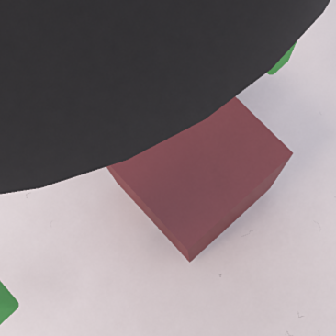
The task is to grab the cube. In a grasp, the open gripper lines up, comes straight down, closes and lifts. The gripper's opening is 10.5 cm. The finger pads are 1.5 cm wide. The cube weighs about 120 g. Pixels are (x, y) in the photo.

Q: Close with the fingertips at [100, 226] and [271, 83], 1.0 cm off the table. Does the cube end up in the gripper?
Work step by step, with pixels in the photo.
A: Way in: clear.
The fingers overlap it by 4.2 cm from their tips.
Width at the pads: 5.1 cm
Once gripped, the pads press on it head-on.
Weight: about 120 g
Center of mass: [192, 169], 1.1 cm horizontally from the middle of where it's gripped
The pads can hold that.
Answer: Yes
